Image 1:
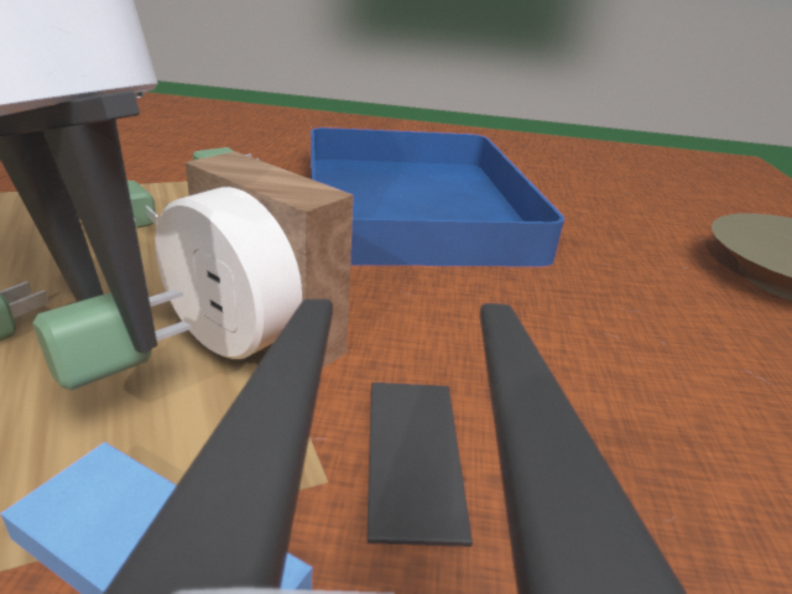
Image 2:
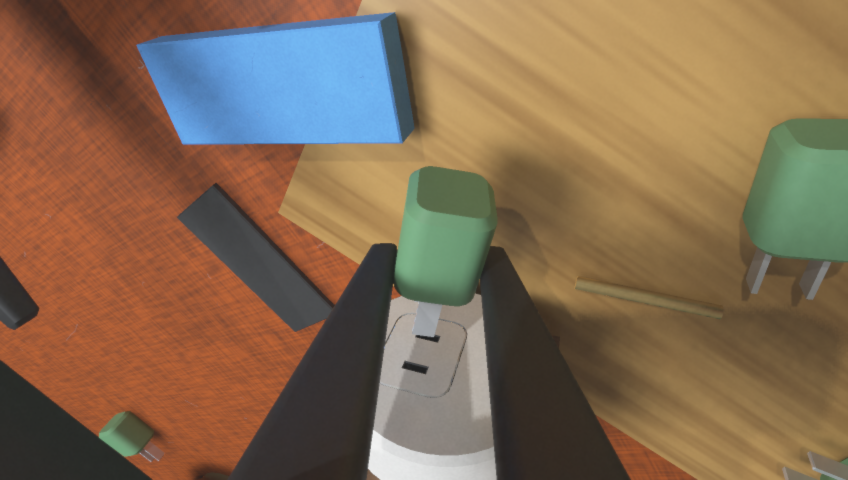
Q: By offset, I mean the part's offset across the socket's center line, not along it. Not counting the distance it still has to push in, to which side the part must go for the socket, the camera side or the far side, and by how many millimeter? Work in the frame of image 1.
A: To the camera side, 1 mm.
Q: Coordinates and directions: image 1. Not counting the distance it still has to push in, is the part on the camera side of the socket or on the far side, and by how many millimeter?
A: On the far side, 1 mm.
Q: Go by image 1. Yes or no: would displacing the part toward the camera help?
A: Yes
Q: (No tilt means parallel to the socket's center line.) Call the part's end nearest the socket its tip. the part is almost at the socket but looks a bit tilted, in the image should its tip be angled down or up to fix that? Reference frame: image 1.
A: its tip should be angled up.
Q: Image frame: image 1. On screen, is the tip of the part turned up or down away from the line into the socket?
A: down
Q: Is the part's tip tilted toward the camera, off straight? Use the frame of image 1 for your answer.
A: Yes.
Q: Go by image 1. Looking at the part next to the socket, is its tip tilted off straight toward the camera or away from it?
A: Its tip is tilted off toward the camera.
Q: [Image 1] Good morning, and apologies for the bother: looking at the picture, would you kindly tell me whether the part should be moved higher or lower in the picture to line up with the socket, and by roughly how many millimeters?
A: Higher, by 1 mm
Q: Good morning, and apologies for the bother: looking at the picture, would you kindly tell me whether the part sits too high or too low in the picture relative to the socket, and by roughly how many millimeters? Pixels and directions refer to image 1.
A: Too low, by 1 mm
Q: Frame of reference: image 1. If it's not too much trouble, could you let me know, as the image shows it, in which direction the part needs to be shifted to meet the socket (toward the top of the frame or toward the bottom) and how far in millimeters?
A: Toward the top of the frame, 1 mm
